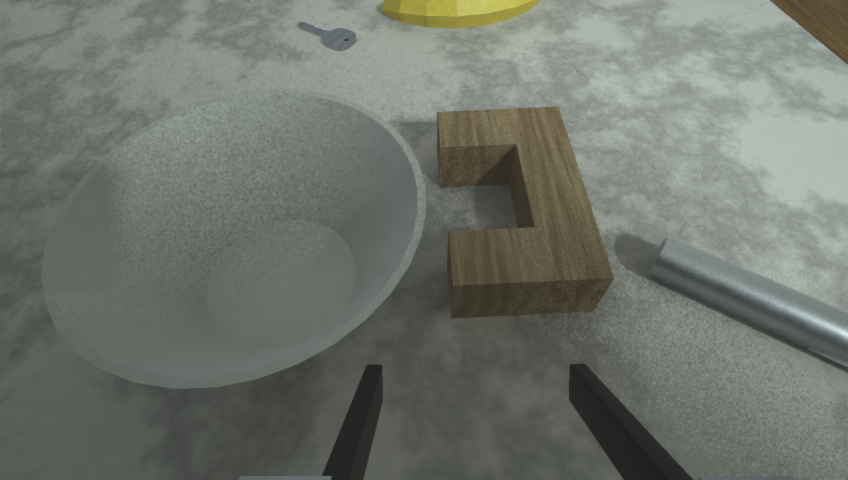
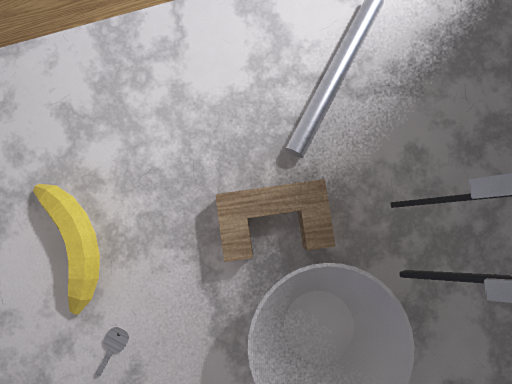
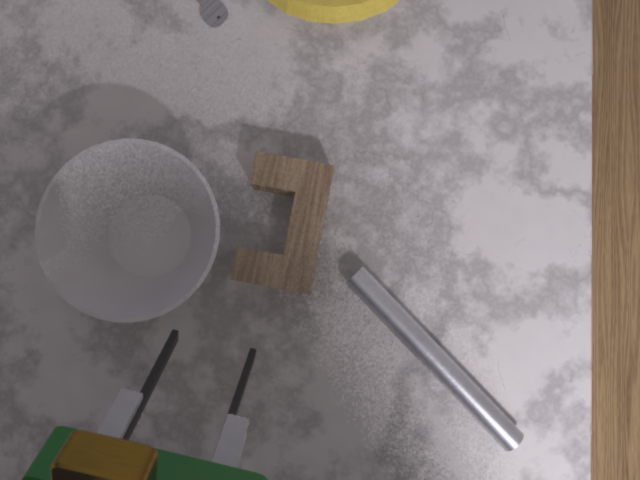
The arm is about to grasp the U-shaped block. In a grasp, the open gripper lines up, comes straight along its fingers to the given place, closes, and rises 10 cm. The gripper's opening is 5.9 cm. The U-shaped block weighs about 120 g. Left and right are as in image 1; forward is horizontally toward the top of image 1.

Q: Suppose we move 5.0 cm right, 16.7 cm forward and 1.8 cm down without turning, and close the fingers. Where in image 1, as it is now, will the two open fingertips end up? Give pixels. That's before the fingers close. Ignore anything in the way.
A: (491, 94) and (597, 92)

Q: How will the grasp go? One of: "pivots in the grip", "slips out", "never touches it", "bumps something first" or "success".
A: never touches it

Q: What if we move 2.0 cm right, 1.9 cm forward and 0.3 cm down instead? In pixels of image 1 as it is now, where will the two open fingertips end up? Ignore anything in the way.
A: (445, 331) and (616, 330)

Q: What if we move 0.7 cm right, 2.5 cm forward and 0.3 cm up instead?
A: (405, 305) and (577, 304)

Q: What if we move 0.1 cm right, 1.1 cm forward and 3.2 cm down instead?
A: (395, 381) and (547, 381)

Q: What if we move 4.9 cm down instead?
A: (394, 421) and (540, 420)

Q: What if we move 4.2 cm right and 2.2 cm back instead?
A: (521, 458) and (726, 458)

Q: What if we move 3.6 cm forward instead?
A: (388, 285) and (550, 284)

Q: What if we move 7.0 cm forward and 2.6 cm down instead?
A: (396, 247) and (526, 245)

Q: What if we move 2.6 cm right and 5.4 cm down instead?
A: (456, 424) and (600, 423)
